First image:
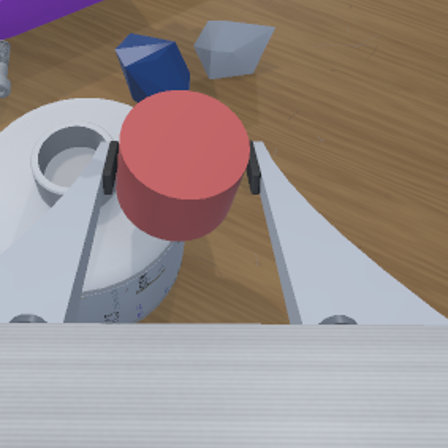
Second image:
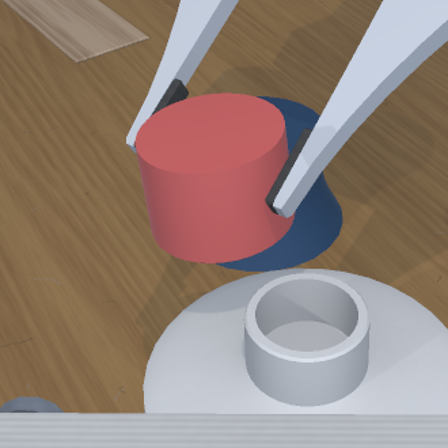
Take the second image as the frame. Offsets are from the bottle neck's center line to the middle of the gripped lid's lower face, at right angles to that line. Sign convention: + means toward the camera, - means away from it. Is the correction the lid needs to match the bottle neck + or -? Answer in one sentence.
The correction is +.
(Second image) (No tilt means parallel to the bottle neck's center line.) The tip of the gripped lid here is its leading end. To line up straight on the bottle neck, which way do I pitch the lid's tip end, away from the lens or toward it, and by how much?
Away from the lens, 2°
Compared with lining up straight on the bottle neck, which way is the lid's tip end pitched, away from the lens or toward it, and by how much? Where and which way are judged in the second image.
Toward the lens, 2°
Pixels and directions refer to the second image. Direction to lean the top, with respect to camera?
Toward the camera.
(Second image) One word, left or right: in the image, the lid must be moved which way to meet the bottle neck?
right
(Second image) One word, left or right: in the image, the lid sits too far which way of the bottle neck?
left
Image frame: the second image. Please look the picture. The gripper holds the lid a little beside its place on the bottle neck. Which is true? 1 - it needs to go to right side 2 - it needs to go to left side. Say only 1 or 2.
1
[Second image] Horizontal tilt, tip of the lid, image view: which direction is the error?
Right
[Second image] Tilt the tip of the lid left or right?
Left
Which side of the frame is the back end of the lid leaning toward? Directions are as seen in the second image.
Left
